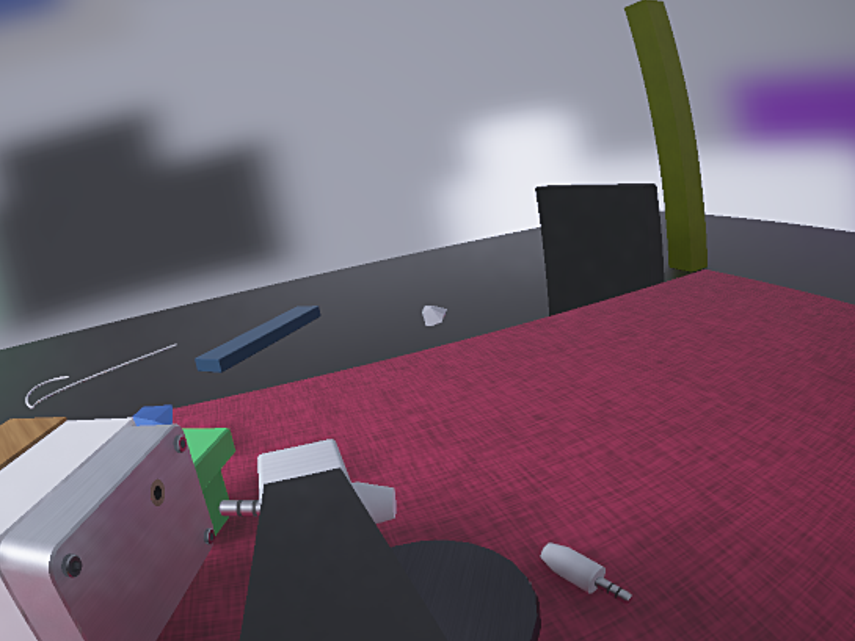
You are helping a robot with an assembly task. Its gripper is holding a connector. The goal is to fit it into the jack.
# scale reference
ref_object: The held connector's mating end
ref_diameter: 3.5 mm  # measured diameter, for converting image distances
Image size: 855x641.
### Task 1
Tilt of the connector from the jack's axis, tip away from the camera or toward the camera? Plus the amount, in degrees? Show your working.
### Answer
Tip at [221, 508]
30 mm back along its center line: [359, 505]
If it were straight, that would be at [359, 505]
The difference has a component of 0.0 px toward the camera
At about 0.85 px/mm, that's 0.0 / 0.85 = 0.0 mm
Its rear end leans asin(0.0 / 30) = 0° that way
=> 0 degrees

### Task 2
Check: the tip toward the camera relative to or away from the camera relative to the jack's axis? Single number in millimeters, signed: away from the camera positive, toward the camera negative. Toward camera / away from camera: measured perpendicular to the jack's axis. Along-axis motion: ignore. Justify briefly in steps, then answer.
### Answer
Tip at [221, 508], jack at [157, 492]
Gap along the axis ≈ 21.7 mm
Pushed straight in, it lands at [137, 505]
Its miss has a component of 19.6 px toward the camera
Scale that way ≈ 2.21 px/mm
Offset = 19.6 / 2.21 = 8.9 mm
=> -8.9

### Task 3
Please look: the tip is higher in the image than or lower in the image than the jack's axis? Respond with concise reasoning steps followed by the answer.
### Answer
Tip at [221, 508], jack at [157, 492]
Gap along the axis ≈ 21.7 mm
Pushed straight in, it lands at [137, 505]
Its miss has a component of 13.5 px down in the image
Scale that way ≈ 4.02 px/mm
Offset = 13.5 / 4.02 = 3.4 mm
=> Lower
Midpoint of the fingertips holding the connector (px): [306, 497]
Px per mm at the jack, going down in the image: 3.9
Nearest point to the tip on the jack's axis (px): [237, 493]
